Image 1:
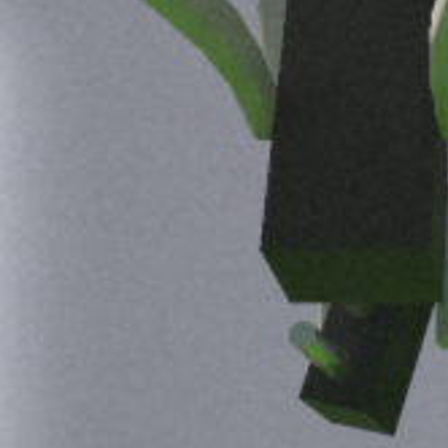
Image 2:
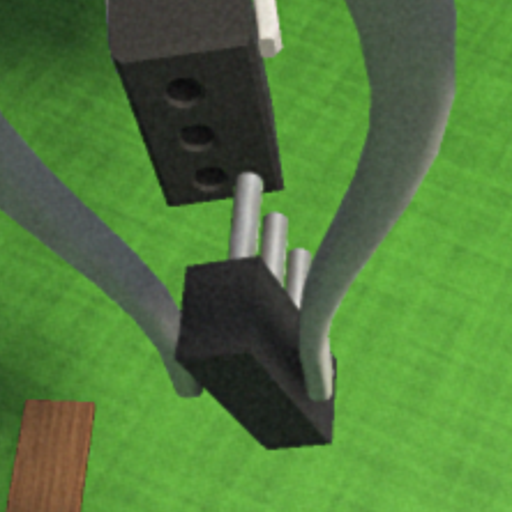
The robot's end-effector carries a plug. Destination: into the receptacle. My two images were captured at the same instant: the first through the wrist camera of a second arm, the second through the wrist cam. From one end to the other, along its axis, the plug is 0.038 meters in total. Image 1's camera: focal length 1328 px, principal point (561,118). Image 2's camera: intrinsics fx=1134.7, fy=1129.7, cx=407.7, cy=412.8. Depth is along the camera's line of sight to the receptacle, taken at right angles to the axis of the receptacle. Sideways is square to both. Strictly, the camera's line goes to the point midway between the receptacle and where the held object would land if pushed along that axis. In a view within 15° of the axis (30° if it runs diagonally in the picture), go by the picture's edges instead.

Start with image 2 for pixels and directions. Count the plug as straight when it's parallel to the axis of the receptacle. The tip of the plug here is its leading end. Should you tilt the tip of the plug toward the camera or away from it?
away
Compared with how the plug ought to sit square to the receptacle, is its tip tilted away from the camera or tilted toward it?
Toward it
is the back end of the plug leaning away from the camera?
yes
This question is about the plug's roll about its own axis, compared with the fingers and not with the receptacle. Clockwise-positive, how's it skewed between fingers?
-16°
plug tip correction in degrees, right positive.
-11
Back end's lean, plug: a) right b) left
b
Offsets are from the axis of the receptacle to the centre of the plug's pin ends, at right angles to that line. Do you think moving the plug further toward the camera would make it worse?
No
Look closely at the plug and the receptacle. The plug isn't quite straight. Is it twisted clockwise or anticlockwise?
anticlockwise
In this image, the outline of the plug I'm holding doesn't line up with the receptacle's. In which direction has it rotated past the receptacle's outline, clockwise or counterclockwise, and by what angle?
Counterclockwise, 15°.
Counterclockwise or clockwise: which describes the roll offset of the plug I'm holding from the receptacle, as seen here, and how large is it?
Counterclockwise, 15°.
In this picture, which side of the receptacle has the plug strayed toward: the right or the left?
It has strayed toward the right.
